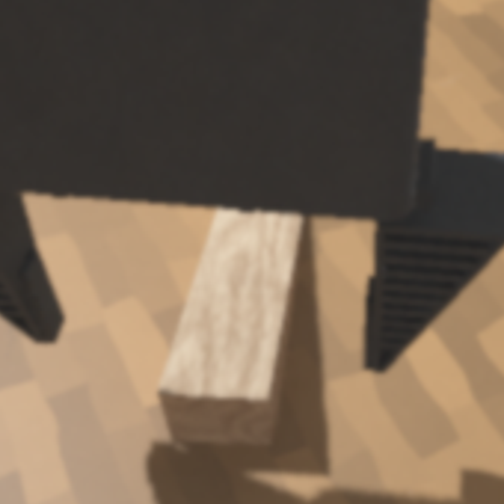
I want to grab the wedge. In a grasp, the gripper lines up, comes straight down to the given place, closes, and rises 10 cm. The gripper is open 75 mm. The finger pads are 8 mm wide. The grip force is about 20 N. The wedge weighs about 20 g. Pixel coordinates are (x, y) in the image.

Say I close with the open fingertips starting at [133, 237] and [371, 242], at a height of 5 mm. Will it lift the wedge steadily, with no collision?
Yes
